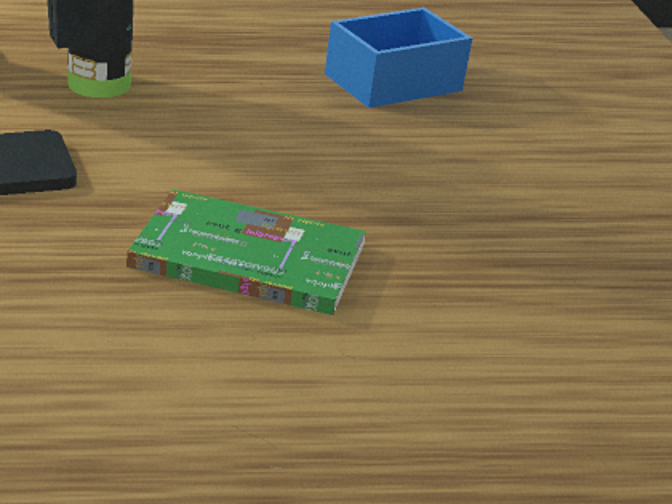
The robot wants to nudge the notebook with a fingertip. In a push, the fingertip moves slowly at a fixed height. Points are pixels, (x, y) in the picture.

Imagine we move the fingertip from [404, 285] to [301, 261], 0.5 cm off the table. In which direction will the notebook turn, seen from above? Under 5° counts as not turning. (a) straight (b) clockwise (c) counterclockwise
a
